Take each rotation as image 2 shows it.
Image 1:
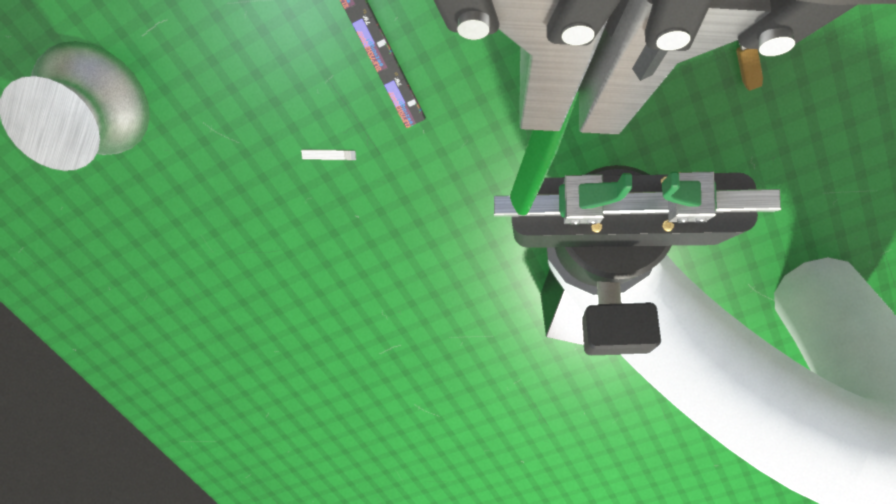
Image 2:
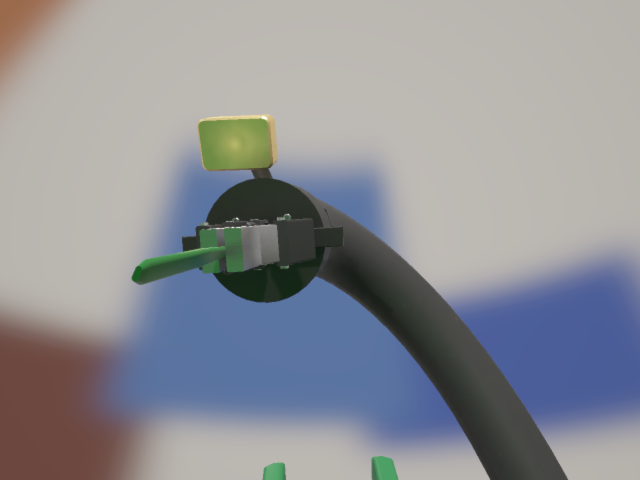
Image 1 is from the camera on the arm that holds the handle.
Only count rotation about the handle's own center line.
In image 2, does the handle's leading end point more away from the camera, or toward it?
toward
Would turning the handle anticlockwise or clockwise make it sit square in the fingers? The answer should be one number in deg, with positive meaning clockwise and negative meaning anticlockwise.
-30.0
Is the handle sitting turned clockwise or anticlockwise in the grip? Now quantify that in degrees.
30.0 degrees clockwise
